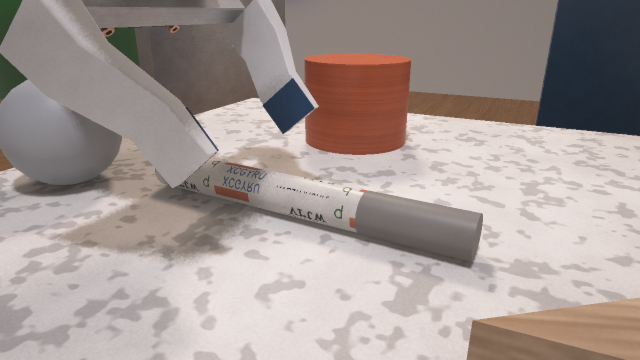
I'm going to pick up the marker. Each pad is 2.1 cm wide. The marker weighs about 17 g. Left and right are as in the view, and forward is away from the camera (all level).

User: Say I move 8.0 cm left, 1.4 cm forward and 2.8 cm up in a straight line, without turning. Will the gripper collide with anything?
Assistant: No
